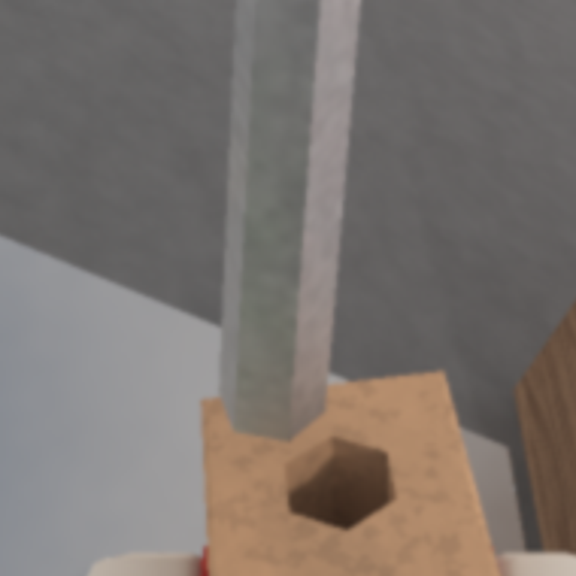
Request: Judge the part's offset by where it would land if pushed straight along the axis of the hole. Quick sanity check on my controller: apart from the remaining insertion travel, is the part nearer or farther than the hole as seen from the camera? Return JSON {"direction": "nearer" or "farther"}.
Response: {"direction": "farther"}

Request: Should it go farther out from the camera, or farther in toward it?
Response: Farther in toward the camera, 2 mm.

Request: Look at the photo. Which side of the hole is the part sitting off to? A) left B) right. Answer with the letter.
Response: A

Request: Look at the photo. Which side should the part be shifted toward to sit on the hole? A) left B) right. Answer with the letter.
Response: B

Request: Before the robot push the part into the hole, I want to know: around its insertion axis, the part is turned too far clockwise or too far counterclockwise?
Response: Too far counterclockwise

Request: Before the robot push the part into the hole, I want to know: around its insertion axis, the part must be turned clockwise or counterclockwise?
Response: Clockwise

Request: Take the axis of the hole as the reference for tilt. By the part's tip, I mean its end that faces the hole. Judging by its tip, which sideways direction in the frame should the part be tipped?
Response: Right
